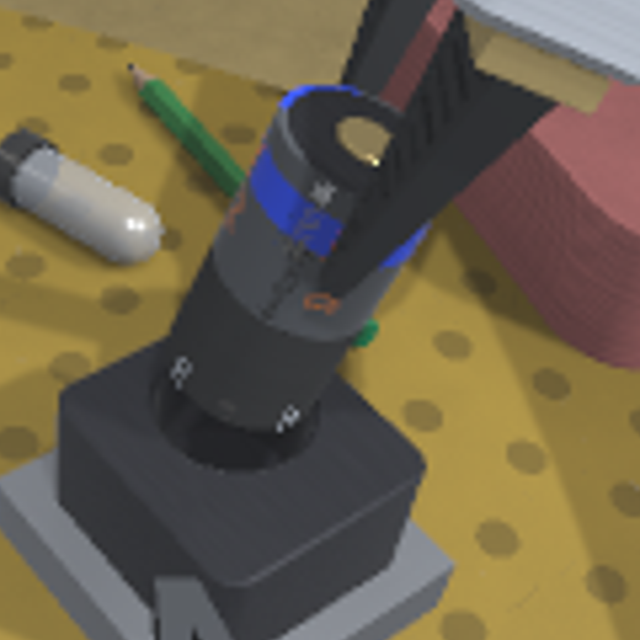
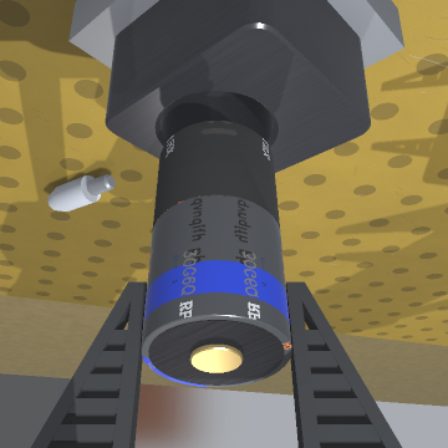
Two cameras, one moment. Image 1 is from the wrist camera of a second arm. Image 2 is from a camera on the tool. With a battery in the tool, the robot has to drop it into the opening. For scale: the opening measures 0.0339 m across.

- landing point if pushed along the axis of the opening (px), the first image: (234, 405)
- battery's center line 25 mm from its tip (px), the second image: (216, 231)
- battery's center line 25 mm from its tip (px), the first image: (288, 283)
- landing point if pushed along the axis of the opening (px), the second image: (216, 131)
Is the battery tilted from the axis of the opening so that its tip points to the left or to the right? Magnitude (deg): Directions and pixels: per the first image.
15° left
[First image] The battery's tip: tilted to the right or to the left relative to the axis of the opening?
left
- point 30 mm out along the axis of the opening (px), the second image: (215, 221)
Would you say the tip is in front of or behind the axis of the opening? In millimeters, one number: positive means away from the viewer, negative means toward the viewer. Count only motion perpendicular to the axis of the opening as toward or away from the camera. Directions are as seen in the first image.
0.0
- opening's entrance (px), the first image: (234, 405)
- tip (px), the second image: (216, 165)
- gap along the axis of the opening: 11.8 mm
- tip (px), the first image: (241, 366)
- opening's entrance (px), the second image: (216, 131)
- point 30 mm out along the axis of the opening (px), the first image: (251, 301)
